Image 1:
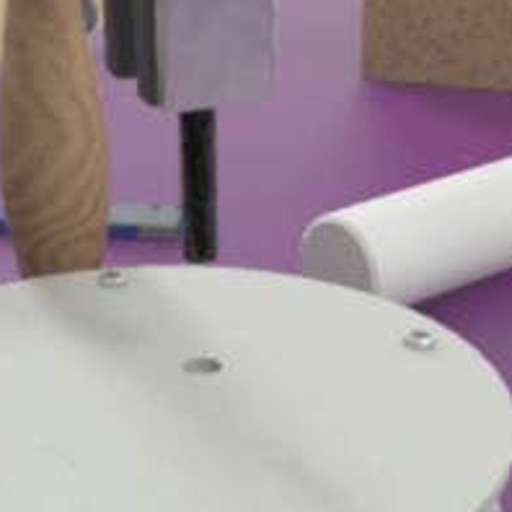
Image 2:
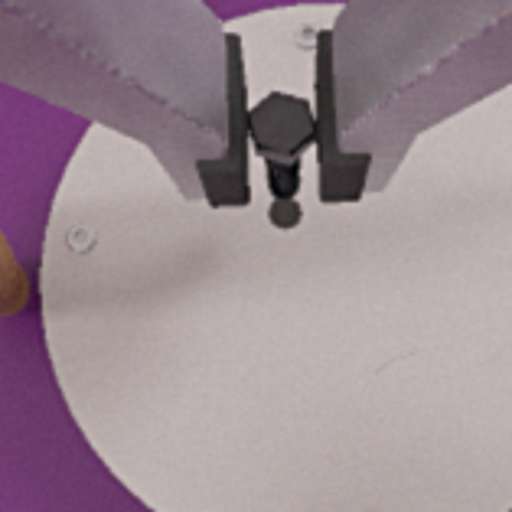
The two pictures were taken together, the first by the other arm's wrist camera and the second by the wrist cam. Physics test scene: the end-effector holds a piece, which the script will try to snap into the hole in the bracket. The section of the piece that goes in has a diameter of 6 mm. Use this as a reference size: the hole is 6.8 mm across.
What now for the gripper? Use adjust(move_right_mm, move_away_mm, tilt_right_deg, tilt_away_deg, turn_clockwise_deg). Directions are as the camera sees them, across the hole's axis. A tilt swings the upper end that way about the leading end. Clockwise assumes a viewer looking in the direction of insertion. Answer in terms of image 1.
adjust(-0.1, -0.1, 0, 0, 0)
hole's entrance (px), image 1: (201,366)
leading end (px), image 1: (200,258)
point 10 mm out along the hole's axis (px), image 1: (200,310)
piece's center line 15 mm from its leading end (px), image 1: (198,167)
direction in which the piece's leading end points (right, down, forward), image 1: [0.01, 0.90, 0.44]
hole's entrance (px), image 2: (285,212)
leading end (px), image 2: (283,185)
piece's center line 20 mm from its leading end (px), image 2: (282,151)
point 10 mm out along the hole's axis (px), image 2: (284,199)
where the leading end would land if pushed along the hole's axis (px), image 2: (285,211)
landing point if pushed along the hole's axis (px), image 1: (202,366)
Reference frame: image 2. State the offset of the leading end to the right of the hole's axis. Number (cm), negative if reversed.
0.00
